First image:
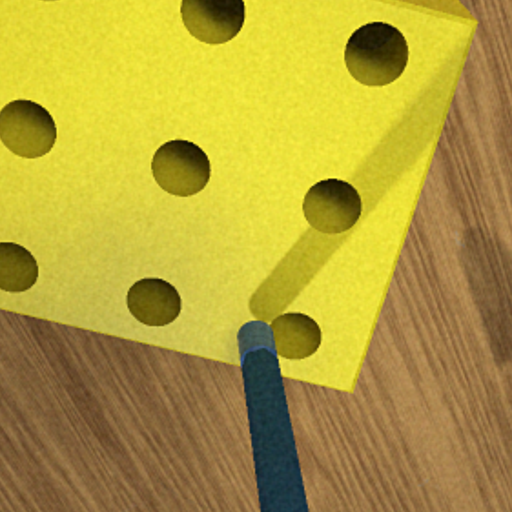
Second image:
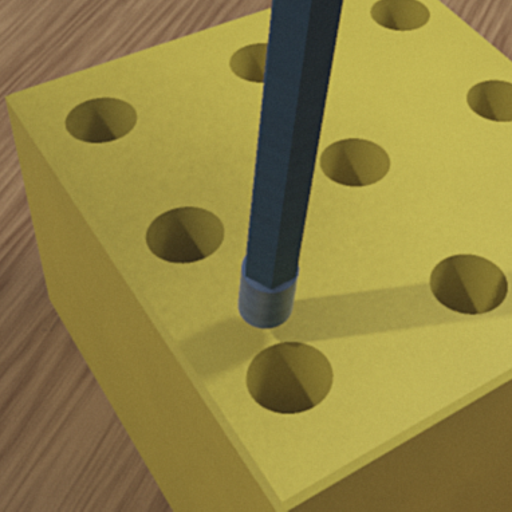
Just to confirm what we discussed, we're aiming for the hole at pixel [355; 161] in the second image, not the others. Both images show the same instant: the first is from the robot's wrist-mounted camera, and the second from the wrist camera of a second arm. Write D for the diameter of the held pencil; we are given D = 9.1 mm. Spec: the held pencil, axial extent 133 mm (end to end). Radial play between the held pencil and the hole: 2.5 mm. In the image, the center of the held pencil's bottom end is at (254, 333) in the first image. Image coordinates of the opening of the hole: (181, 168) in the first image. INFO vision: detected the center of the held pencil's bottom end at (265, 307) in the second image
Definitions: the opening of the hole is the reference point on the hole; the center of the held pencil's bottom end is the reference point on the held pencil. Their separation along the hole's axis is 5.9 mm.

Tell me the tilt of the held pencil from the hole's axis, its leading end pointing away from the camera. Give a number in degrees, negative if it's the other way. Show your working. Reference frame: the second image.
If it were straight, the held pencil would be seen about 39° from end-on
It's seen about 30° from end-on
Its rear end leans 39 - 30 = 9° towards the camera, so its leading end points away from the camera
Answer: 9
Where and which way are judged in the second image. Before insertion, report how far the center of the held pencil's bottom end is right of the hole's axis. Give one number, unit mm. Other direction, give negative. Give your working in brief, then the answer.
Leading end at (265, 307), hole at (355, 161)
Gap along the axis ≈ 5.9 mm
Pushed straight in, it lands at (265, 330)
Its miss has a component of 85.6 px left
Scale that way ≈ 5.46 px/mm
Offset = 85.6 / 5.46 = 15.7 mm
Answer: -15.7
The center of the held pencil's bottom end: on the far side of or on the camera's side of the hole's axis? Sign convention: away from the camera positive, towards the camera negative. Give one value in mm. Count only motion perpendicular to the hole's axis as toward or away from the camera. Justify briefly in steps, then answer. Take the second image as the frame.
The second image: leading end at (265, 307), hole at (355, 161)
The first image: leading end at (254, 333), hole at (181, 168)
Let g be the gap along the axis, d the offset away from the second image's camera, and s the offset to the right in the second image
s ≈ -15.7 mm
In the second image it looks -24.7 mm out along the axis: 0.73 g + 0.68 d + 0.03 s = -24.7
In the first image it looks 34.9 mm across the axis (right is positive): -0.95 d + 0.31 s = 34.9
Solving: g = 5.8 mm, d = -41.9 mm
Answer: -41.9
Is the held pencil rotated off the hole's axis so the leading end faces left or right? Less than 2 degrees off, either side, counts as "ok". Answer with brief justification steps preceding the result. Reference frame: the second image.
Leading end at (265, 307)
50 mm back along its center line: (291, 113)
If it were straight, that would be at (259, 71)
The difference has a component of 34.6 px right
At about 7.54 px/mm, that's 34.6 / 7.54 = 4.6 mm
Its rear end leans asin(4.6 / 50) = 5° that way, so its leading end points left
Answer: Left
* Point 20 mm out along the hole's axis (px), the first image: (165, 198)
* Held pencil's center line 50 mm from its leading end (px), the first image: (277, 467)
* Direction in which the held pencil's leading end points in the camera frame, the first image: [-0.12, -0.48, 0.87]
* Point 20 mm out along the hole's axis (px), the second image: (359, 84)
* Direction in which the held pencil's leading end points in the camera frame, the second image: [-0.17, 0.64, 0.75]
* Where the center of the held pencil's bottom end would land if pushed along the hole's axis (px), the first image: (256, 322)
